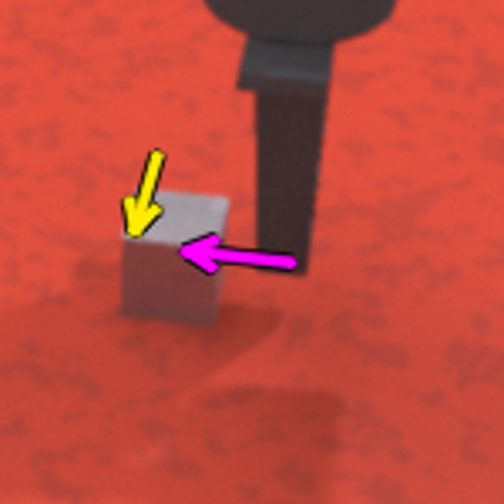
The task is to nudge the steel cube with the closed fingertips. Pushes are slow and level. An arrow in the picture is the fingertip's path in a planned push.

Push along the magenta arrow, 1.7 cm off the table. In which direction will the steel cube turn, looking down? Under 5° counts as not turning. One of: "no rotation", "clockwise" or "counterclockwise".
no rotation
